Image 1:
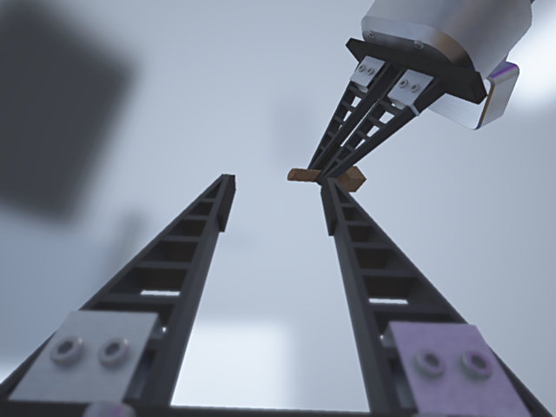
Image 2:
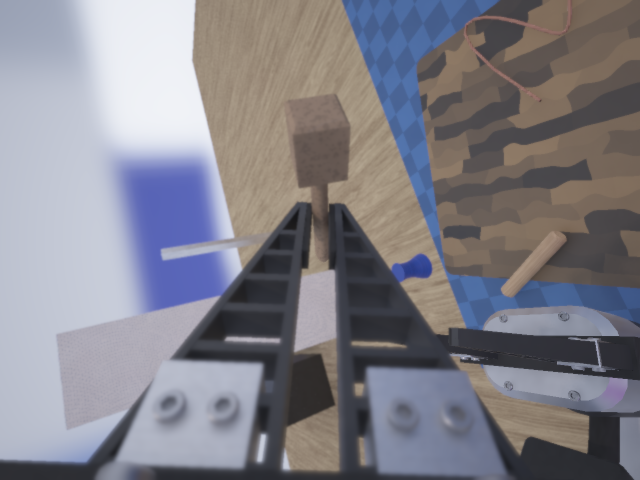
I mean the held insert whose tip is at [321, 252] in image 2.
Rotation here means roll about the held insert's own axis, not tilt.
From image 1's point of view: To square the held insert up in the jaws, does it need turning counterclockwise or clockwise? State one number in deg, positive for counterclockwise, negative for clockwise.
13.7
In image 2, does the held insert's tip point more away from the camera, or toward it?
away
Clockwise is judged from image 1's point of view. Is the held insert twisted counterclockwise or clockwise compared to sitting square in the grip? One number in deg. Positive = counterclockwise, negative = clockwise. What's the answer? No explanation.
-13.7
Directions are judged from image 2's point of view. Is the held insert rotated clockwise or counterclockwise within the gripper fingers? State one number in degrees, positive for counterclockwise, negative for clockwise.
13.7
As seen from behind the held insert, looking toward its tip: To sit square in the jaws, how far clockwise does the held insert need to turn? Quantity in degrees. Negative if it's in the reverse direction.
13.7
